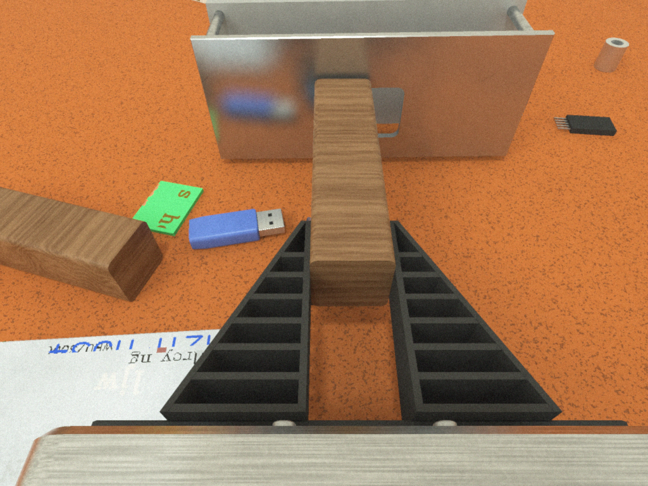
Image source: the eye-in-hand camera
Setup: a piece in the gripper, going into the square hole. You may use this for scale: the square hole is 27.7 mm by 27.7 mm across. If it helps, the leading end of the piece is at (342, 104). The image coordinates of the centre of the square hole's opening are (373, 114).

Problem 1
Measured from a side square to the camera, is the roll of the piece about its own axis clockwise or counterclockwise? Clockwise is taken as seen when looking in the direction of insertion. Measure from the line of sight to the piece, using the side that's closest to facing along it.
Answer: clockwise
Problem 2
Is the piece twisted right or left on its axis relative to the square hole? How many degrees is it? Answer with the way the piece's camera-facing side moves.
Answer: 1 degree right
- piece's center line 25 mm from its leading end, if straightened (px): (343, 136)
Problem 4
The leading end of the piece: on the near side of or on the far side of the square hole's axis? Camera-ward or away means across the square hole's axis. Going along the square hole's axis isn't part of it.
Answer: near side
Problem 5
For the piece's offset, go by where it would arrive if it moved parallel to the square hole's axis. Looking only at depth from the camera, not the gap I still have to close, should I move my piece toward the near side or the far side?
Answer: Toward the far side.
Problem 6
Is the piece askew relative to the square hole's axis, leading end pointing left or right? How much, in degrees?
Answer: 0 degrees
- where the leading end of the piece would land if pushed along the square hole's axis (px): (341, 101)
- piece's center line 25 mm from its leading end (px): (343, 136)
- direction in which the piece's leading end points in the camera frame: [0.00, -0.77, 0.64]
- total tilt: 0 degrees
